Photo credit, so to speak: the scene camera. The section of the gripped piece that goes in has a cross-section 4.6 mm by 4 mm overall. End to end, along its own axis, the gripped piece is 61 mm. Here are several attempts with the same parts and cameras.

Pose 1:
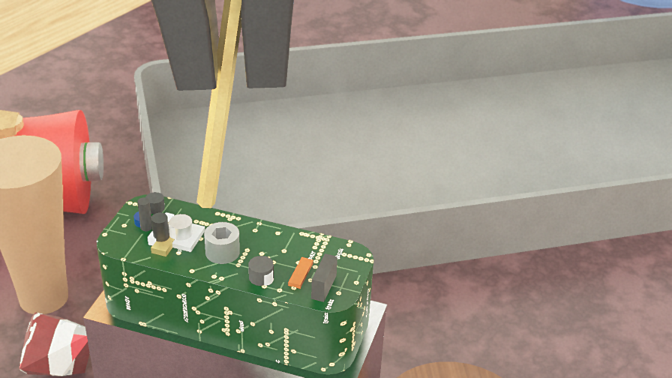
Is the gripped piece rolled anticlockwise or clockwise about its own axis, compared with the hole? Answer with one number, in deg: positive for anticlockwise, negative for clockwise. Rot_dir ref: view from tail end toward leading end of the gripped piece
-2
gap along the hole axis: 8.4 mm

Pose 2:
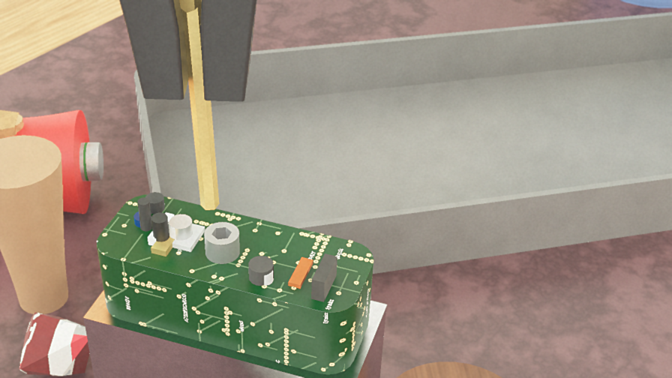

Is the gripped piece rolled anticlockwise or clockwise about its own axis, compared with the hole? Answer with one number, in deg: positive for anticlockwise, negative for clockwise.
-4
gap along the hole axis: 7.9 mm

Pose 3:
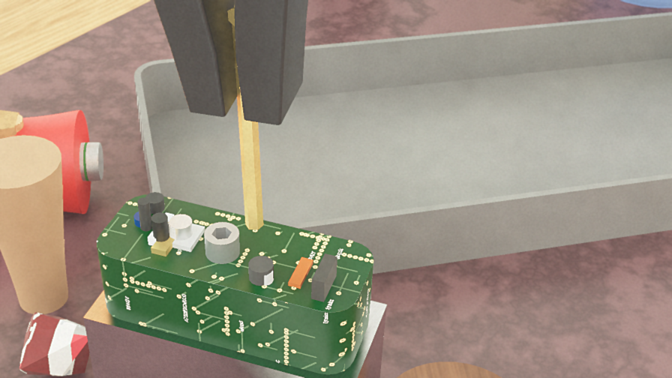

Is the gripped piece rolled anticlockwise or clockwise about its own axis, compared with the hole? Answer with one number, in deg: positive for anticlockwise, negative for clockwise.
-16
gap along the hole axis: 2.0 mm

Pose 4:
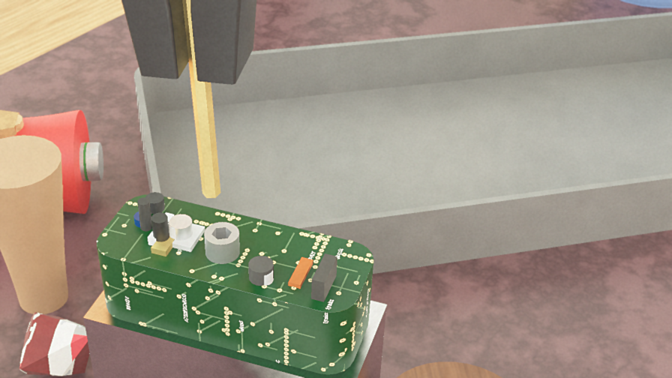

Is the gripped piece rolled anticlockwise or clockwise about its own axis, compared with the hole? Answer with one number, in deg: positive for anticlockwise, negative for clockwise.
-10
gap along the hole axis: 9.0 mm

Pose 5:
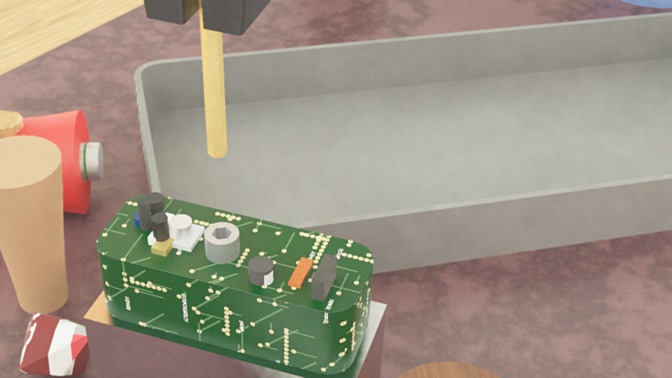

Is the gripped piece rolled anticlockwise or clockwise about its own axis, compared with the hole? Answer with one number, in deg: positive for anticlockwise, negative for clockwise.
0
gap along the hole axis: 25.1 mm

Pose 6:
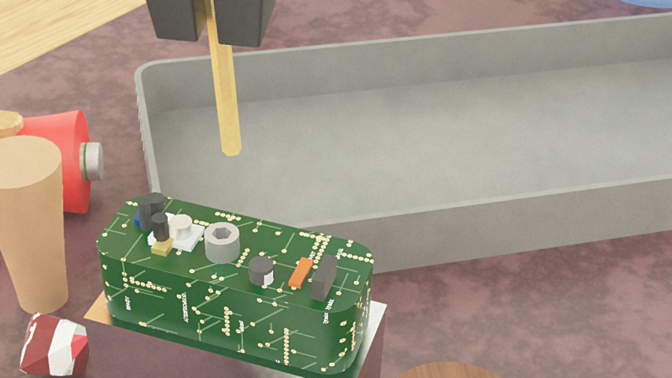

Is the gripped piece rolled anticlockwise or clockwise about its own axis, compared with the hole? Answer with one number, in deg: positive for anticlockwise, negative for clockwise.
1
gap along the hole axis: 26.1 mm

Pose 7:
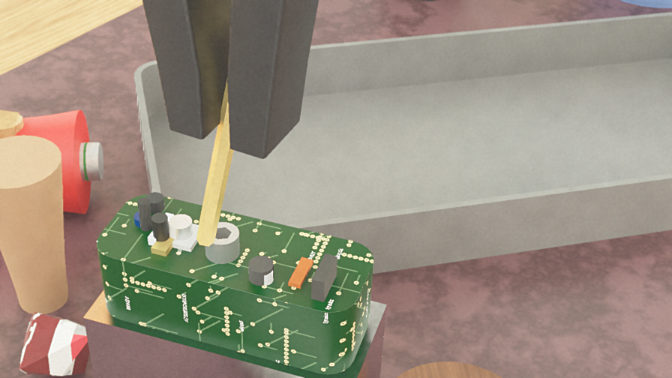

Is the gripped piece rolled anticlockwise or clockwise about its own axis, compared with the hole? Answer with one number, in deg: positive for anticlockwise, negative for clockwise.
-14
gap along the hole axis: 0.5 mm

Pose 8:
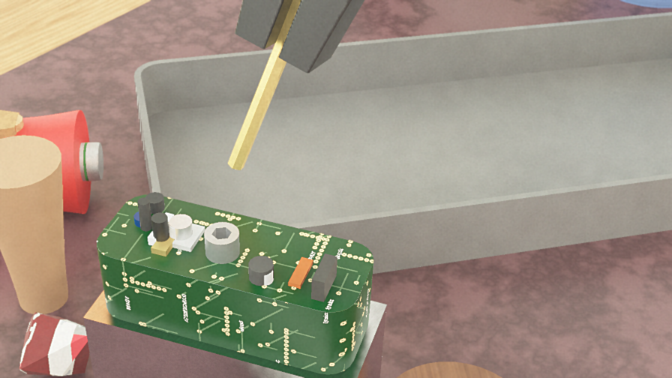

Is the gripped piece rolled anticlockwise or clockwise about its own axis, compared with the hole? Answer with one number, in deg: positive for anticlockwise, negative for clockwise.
-3
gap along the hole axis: 1.3 mm
